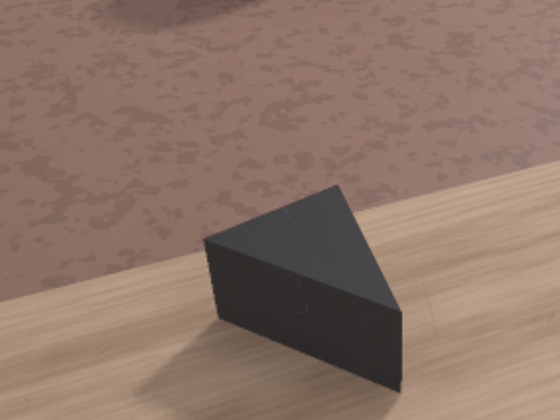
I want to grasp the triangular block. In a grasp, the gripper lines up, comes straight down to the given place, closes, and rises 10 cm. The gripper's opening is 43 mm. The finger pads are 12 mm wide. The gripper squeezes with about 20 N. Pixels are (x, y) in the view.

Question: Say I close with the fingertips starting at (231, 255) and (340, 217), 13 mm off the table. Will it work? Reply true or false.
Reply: false
